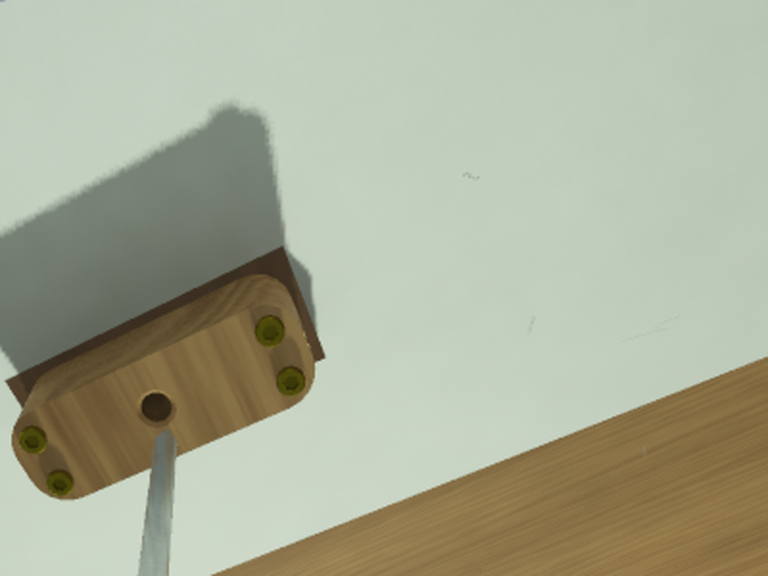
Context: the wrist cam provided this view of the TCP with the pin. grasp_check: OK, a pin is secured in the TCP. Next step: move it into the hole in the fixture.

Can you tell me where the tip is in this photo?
(166, 429)
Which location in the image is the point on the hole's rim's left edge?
(140, 407)
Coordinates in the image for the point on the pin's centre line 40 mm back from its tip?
(154, 566)
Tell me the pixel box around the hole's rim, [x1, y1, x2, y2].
[140, 394, 171, 423]
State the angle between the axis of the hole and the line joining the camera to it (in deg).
22°
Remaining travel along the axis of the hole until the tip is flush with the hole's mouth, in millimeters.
28 mm
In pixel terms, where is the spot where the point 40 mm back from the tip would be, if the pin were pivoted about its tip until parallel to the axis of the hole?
(154, 566)
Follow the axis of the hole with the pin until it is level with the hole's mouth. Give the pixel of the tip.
(172, 370)
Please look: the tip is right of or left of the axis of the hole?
right
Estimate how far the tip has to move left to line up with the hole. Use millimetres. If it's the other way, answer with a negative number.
+2
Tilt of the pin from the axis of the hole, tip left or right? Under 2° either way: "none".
none
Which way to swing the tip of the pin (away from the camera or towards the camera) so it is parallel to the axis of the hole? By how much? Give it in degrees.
0°
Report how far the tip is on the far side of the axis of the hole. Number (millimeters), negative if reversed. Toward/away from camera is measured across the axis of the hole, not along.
-8
